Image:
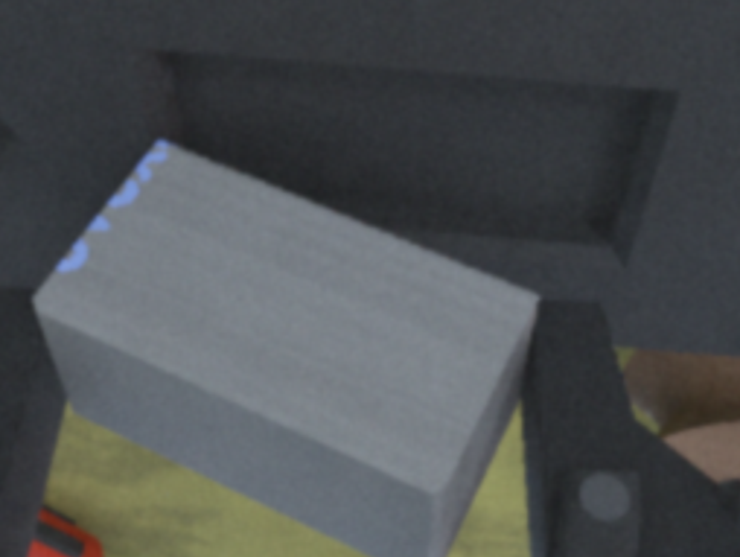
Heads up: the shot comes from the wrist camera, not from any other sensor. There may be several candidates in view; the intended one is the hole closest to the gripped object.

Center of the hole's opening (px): (400, 168)
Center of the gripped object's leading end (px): (345, 270)
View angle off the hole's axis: 52.9°
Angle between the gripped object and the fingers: 25.6°
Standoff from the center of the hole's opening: 8.6 mm
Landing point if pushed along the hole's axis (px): (352, 209)

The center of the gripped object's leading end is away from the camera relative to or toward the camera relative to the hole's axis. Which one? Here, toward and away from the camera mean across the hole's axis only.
Away

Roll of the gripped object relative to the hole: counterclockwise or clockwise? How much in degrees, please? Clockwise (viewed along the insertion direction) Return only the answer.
Counterclockwise, 1.1°

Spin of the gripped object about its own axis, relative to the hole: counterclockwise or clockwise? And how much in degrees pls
Counterclockwise, 1.1°

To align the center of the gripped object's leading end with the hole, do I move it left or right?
Right

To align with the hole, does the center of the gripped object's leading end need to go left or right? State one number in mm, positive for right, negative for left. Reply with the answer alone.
5.0

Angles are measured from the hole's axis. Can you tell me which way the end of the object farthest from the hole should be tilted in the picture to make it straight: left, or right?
Right
